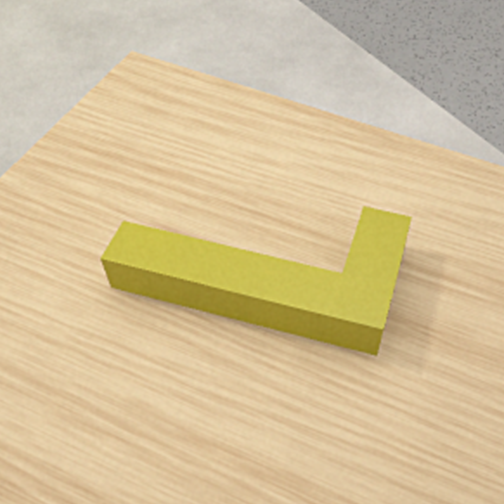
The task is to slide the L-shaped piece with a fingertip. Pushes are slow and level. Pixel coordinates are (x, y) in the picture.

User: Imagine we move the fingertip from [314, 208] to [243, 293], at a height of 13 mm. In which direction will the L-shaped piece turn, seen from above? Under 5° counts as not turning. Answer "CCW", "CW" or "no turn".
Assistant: CCW
